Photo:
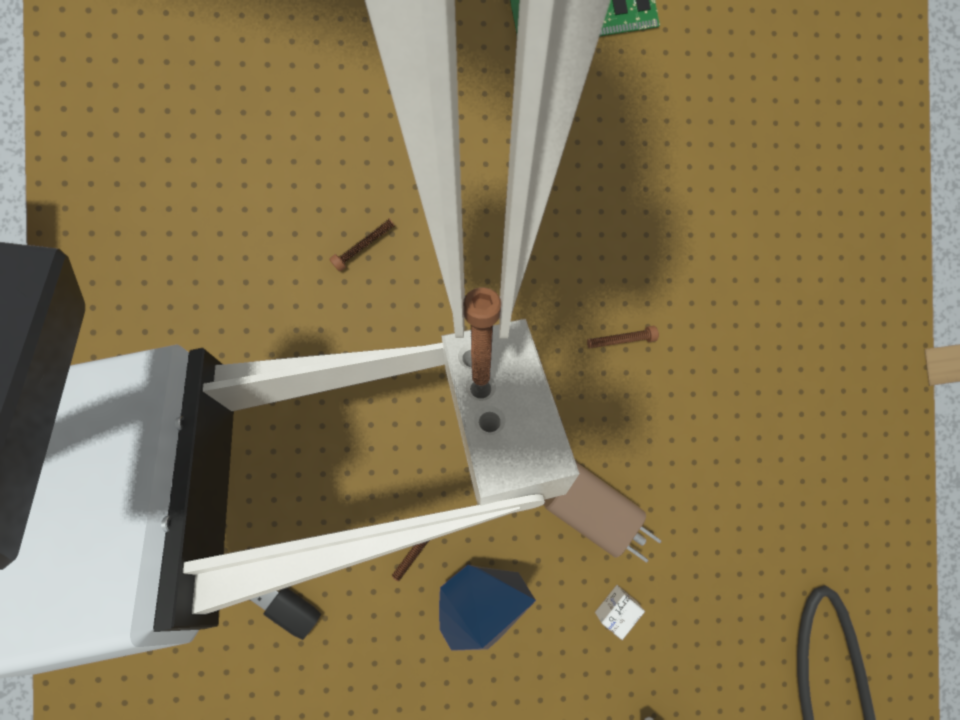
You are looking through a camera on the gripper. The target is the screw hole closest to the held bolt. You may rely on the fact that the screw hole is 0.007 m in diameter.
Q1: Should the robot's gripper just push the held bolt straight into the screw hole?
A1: Yes. It's lined up and straight, so push it straight in.
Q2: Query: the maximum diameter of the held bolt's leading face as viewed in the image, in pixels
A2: 18 px
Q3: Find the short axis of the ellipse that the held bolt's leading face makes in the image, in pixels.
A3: 16 px
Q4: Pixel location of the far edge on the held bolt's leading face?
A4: [481, 369]
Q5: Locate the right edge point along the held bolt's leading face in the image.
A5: [490, 377]
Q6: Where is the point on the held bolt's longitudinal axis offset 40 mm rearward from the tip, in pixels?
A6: [482, 302]
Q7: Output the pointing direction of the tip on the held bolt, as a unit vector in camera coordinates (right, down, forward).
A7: [0.00, 0.49, 0.87]
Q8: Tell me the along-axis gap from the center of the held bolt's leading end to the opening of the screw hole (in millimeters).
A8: 7 mm
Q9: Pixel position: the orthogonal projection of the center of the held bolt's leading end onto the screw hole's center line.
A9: [481, 377]
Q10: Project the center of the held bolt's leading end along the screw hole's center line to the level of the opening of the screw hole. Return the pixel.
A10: [480, 387]
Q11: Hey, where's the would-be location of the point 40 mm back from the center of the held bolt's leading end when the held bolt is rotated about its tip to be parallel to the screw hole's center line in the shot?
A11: [482, 302]
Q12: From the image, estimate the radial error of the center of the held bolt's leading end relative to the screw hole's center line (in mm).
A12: 0 mm
